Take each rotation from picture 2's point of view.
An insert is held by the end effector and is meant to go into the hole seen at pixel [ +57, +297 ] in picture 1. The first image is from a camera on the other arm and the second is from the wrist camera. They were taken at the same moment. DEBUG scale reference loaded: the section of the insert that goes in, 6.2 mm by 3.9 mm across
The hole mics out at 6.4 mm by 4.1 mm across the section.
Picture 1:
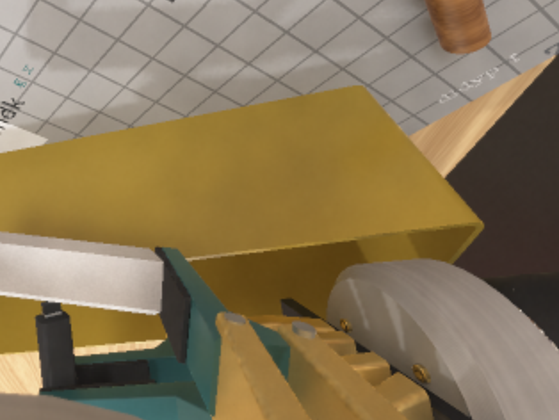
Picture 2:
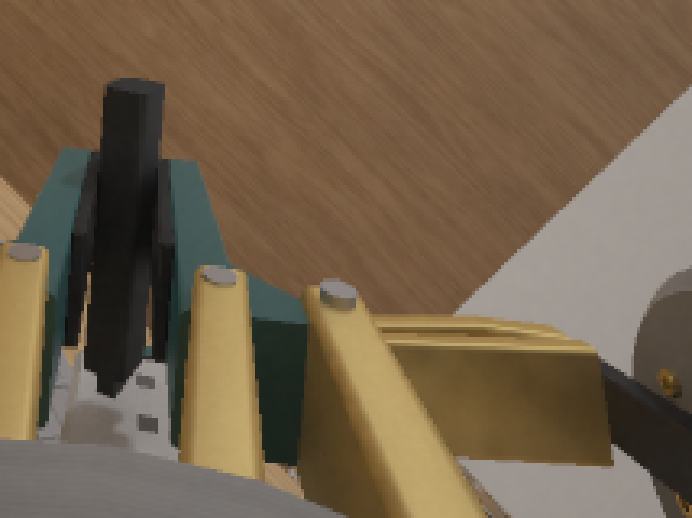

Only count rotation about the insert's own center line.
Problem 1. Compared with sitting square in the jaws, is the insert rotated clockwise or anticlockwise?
clockwise
